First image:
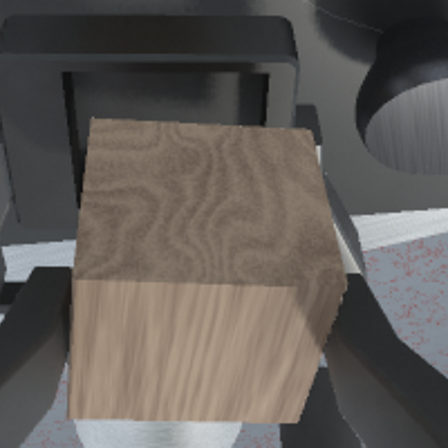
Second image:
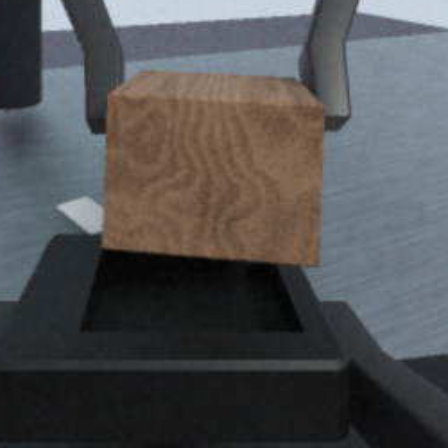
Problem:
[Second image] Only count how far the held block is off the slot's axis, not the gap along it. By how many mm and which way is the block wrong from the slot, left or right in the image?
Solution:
7 mm right
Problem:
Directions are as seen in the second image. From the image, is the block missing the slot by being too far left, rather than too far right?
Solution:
No
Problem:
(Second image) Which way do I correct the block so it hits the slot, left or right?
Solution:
left
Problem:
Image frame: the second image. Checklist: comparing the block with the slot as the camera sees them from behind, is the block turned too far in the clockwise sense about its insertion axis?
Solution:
Yes
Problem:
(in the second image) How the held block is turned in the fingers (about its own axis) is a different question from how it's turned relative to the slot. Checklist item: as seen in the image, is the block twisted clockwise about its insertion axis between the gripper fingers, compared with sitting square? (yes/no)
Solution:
Yes
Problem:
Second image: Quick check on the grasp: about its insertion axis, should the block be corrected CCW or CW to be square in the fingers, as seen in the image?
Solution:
CCW
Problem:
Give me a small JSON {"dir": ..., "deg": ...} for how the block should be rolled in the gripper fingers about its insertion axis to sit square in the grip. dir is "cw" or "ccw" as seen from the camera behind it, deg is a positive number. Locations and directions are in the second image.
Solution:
{"dir": "ccw", "deg": 6.1}
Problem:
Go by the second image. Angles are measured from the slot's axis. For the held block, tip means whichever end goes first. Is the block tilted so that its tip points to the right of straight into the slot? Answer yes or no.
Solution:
no
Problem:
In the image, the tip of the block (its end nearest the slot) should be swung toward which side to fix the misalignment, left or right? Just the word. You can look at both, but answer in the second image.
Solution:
right
